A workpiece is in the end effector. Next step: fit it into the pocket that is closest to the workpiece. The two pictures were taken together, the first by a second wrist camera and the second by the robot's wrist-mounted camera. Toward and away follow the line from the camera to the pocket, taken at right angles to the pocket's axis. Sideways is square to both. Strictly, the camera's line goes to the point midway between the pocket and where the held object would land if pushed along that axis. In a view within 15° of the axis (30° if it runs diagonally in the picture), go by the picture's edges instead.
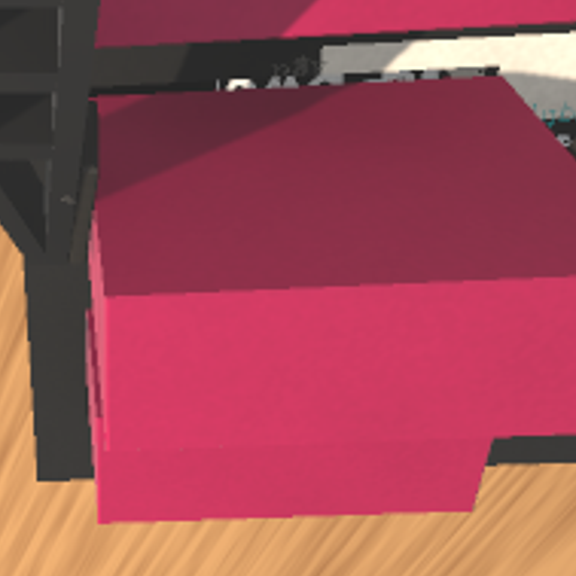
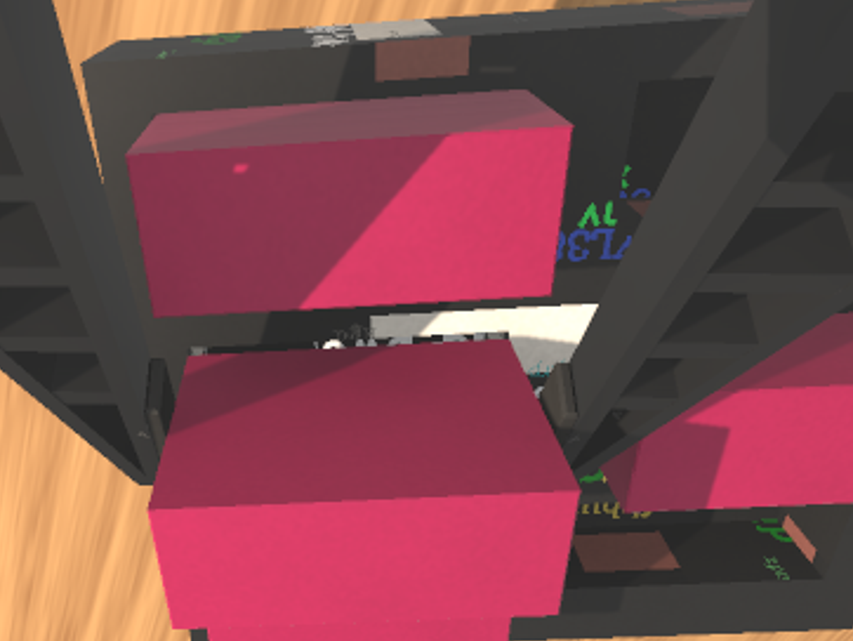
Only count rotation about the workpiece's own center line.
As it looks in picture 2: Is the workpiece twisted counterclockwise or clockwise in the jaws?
Counterclockwise
